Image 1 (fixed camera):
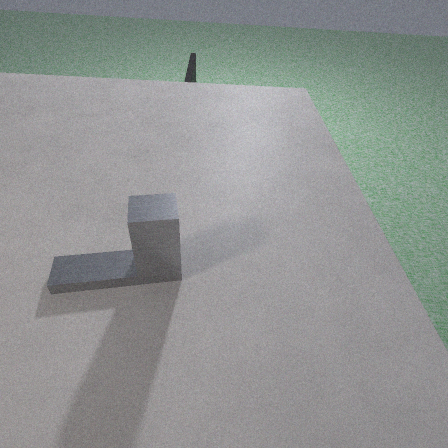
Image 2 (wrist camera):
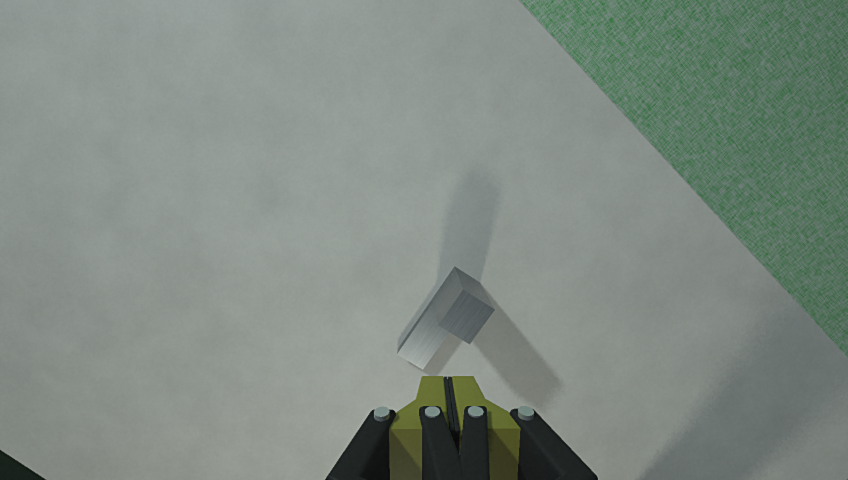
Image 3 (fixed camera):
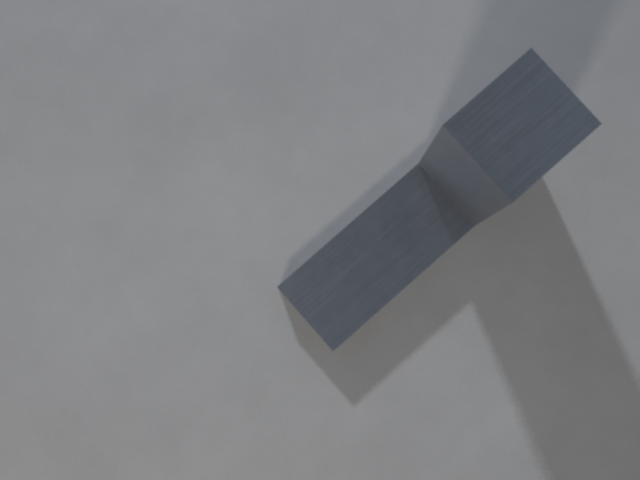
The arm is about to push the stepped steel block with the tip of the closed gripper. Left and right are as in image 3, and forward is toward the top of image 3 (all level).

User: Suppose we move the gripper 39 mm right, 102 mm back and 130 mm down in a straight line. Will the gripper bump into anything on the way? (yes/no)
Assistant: no
